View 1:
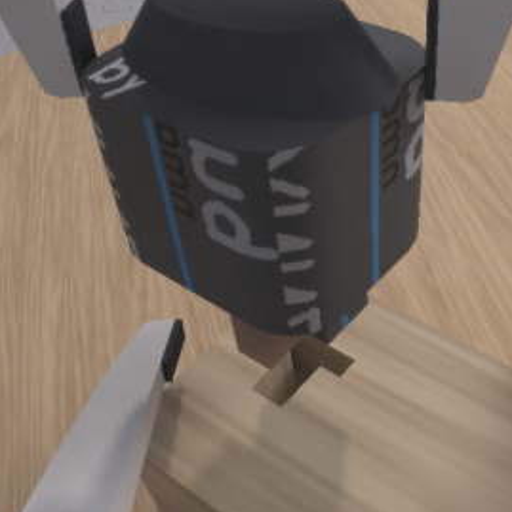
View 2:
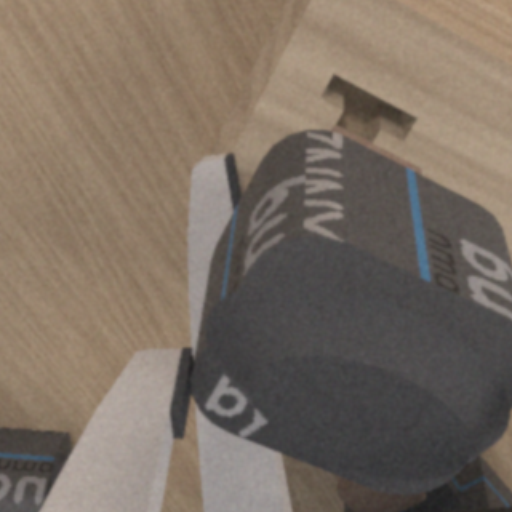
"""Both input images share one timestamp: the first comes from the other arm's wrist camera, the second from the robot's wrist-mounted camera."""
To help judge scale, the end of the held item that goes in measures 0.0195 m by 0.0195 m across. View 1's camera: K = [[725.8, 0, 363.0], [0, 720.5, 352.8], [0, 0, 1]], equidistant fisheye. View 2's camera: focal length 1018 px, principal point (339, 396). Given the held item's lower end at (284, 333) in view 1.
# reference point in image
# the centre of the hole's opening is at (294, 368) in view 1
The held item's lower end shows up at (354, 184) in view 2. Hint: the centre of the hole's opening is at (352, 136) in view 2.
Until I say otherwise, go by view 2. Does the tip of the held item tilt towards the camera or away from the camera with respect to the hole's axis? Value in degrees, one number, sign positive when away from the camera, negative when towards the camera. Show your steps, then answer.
If it were straight, the held item would be seen about 28° from end-on
It's seen about 27° from end-on
Its rear end leans 28 - 27 = 1° towards the camera, so its tip points away from the camera
Final answer: 1

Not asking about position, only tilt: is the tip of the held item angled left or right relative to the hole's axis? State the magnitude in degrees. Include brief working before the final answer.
Tip at (354, 184)
50 mm back along its center line: (360, 327)
If it were straight, that would be at (358, 329)
The difference has a component of 2.7 px right
At about 6.17 px/mm, that's 2.7 / 6.17 = 0.4 mm
Its rear end leans asin(0.4 / 50) = 0° that way
Final answer: 0°

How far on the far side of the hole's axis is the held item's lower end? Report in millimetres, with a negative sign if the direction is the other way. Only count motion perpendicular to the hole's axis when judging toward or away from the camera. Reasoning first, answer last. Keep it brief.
View 2: tip at (354, 184), hole at (352, 136)
View 1: tip at (284, 333), hole at (294, 368)
Let g be the gap along the axis, d the offset away from view 2's camera, and s the offset to the right in view 2
s ≈ 0.0 mm
In view 2 it looks 9.4 mm out along the axis: 0.42 g + 0.91 d = 9.4
In view 1 it looks 7.7 mm out along the axis: 0.61 g - 0.76 d - 0.21 s = 7.7
Solving: g = 16.2 mm, d = 2.9 mm
Final answer: 2.9

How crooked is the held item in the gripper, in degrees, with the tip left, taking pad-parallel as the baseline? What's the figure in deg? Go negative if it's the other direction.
1
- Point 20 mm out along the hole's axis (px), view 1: (285, 310)
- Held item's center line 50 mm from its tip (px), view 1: (257, 130)
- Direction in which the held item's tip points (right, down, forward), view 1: [0.01, 0.63, 0.78]
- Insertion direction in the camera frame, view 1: [0.02, 0.62, 0.78]
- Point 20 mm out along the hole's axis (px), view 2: (353, 180)
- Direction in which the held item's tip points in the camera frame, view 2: [-0.01, -0.63, 0.78]
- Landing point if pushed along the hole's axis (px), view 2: (353, 148)
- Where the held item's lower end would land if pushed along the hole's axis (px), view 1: (292, 378)

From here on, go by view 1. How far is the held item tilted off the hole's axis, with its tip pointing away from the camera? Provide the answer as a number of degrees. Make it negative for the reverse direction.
0
